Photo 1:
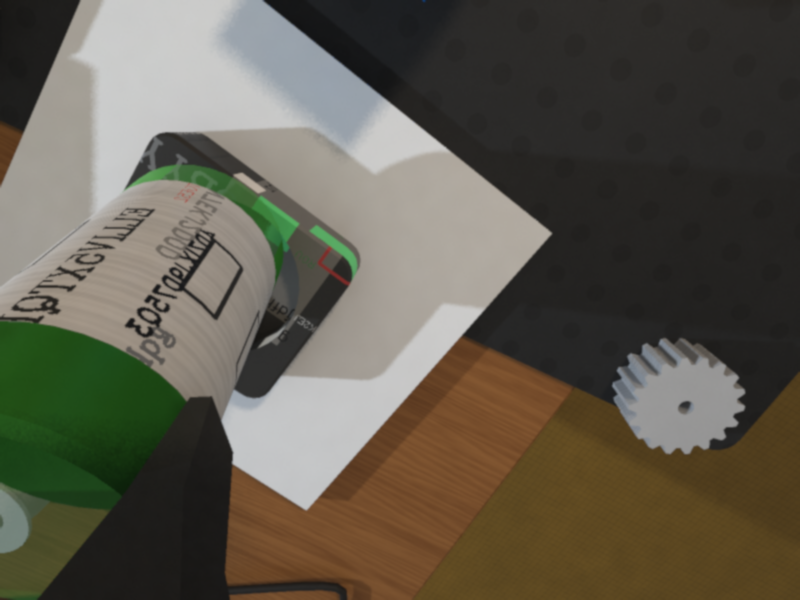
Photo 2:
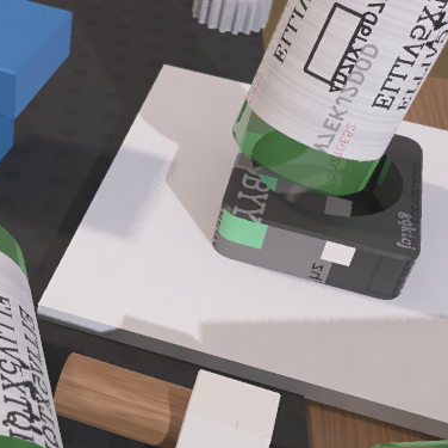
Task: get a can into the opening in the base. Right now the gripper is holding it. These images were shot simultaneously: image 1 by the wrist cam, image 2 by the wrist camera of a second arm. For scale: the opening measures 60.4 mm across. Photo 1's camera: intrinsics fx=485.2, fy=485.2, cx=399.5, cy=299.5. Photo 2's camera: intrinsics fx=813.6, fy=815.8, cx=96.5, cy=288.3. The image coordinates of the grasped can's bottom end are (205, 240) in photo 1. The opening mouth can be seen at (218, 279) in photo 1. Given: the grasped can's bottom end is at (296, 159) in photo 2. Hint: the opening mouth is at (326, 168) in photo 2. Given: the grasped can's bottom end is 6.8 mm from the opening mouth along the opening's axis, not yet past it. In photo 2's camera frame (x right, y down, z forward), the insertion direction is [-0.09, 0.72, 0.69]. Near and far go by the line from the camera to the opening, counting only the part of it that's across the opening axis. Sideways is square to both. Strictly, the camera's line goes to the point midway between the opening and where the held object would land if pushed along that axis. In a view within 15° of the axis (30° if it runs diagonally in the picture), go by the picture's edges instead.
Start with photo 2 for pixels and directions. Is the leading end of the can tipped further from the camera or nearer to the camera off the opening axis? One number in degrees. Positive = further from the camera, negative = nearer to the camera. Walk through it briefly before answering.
If it were straight, the can would be seen about 58° from end-on
It's seen about 70° from end-on
Its back end leans 70 - 58 = 12° further from the camera, so its leading end points nearer to the camera
=> -12
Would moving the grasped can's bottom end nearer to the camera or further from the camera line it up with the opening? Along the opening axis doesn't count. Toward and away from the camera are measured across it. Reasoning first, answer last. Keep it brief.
Photo 2: leading end at (296, 159), opening at (326, 168)
Photo 1: leading end at (205, 240), opening at (218, 279)
Let g be the gap along the axis, d the offset away from photo 2's camera, and s the offset to the right in photo 2
s ≈ -12.1 mm
In photo 2 it looks 0.0 mm out along the axis: 0.84 g + 0.53 d + 0.01 s = 0.0
In photo 1 it looks -13.3 mm across the axis (down is positive): 0.96 d + 0.28 s = -13.3
Solving: g = 6.7 mm, d = -10.3 mm
=> further
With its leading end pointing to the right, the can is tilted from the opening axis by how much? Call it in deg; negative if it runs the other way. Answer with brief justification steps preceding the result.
Leading end at (296, 159)
50 mm back along its center line: (358, 35)
If it were straight, that would be at (334, 38)
The difference has a component of 21.4 px to the right
At about 2.94 px/mm, that's 21.4 / 2.94 = 7.3 mm
Its back end leans asin(7.3 / 50) = 8° that way, so its leading end points to the left
=> -8
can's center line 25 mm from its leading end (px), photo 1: (177, 278)
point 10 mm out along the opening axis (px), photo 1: (206, 287)
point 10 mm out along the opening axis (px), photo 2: (334, 147)
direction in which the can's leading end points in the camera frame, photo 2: [-0.30, 0.78, 0.55]
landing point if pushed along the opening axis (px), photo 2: (292, 173)
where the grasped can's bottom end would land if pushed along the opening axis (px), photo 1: (213, 236)
